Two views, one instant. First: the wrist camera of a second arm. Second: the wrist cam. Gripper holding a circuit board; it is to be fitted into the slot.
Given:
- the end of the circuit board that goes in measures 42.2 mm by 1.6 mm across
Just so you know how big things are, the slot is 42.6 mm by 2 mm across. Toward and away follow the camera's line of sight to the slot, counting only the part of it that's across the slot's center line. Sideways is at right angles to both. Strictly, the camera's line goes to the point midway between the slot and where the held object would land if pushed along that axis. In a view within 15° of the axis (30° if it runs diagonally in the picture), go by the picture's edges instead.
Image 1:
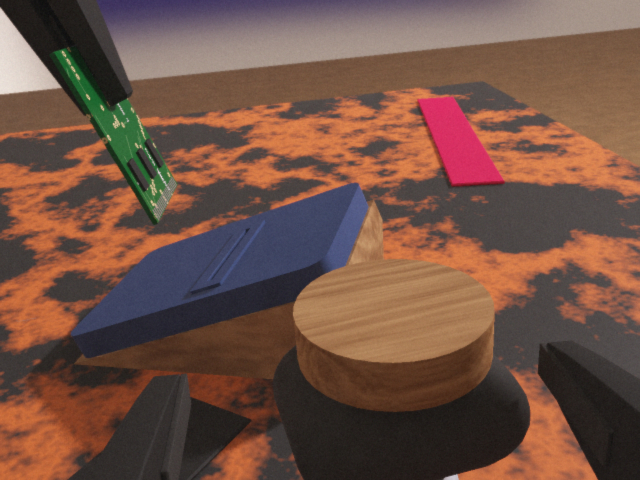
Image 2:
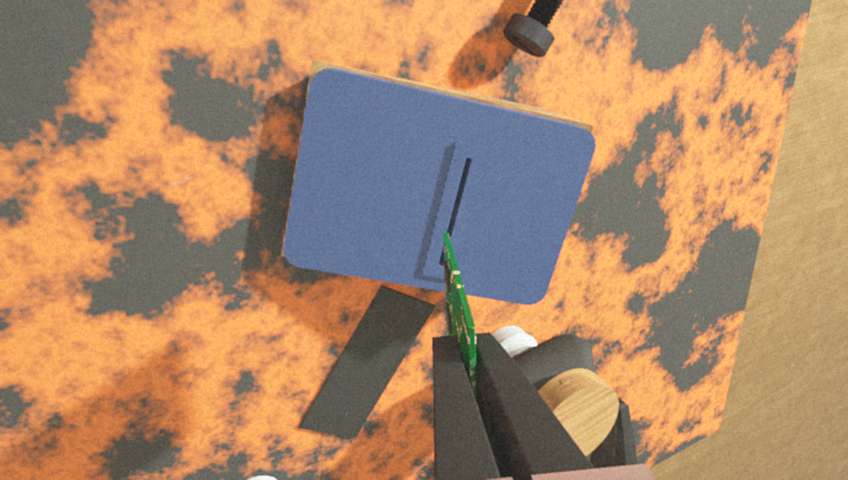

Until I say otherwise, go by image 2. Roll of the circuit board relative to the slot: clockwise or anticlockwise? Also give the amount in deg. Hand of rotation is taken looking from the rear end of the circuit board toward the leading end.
anticlockwise, 16.2 degrees
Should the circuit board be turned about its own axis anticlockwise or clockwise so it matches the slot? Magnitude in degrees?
clockwise, 16.2 degrees
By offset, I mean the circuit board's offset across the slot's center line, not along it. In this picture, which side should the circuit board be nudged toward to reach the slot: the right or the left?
It should be nudged toward the right.
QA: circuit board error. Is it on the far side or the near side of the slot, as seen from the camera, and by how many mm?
Far side, 13.4 mm
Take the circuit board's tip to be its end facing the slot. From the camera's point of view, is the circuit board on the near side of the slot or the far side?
The far side.
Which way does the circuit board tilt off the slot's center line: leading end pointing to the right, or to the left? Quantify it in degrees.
right, 2.8 degrees
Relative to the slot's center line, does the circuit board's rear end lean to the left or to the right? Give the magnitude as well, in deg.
left, 2.8 degrees
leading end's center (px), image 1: [166, 203]
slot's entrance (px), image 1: [230, 252]
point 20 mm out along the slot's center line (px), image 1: [205, 205]
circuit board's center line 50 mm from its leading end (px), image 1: [84, 65]
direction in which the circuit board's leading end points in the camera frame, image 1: [0.43, 0.83, 0.34]
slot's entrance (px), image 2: [454, 214]
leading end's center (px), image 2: [447, 291]
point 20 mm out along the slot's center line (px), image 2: [463, 232]
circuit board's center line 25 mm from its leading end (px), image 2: [456, 332]
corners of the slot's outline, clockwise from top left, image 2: [466, 157], [471, 159], [443, 266], [438, 265]
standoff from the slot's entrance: 29.5 mm
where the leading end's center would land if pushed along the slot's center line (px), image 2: [436, 257]
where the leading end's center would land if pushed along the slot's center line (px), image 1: [206, 277]
